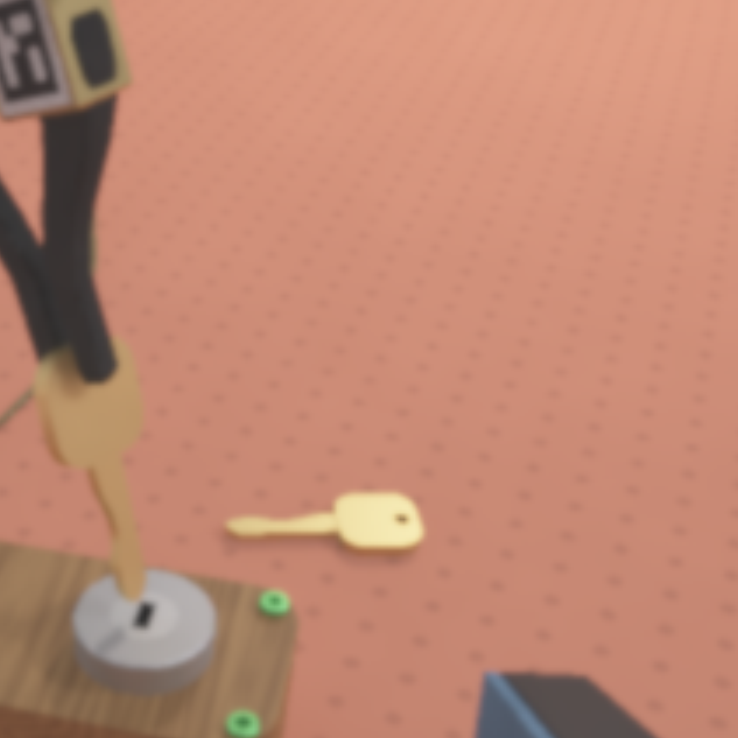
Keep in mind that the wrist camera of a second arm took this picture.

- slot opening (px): [144, 615]

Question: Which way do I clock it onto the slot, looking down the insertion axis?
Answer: Counterclockwise

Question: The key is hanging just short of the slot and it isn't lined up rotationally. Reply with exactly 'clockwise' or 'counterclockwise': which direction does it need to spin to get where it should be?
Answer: counterclockwise

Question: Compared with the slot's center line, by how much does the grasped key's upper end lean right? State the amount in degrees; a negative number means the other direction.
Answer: -11

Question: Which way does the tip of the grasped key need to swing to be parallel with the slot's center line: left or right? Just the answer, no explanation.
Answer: left
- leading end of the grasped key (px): [133, 599]
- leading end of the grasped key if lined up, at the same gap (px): [144, 601]
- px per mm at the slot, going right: 5.5

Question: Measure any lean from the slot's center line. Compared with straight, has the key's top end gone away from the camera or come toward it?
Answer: Away
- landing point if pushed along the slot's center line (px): [133, 614]

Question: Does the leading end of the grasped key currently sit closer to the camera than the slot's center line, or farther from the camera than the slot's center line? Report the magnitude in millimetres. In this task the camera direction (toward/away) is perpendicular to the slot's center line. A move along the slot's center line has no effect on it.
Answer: 0 mm
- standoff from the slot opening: 4 mm

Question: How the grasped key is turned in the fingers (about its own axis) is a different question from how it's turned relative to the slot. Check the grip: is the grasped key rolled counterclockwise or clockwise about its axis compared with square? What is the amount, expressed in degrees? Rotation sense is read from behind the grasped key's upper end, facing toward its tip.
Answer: Hard to tell from this view: probably between 16 degrees clockwise and 18 degrees counterclockwise. I'd look again from closer, or from another side.
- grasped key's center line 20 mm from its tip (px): [111, 497]
